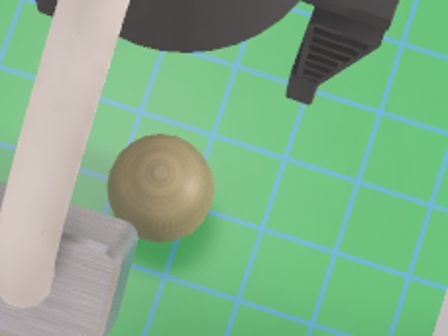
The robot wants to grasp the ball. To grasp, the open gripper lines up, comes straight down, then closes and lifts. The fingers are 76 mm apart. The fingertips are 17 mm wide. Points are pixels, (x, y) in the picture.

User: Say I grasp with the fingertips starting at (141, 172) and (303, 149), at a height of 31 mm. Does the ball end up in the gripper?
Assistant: No
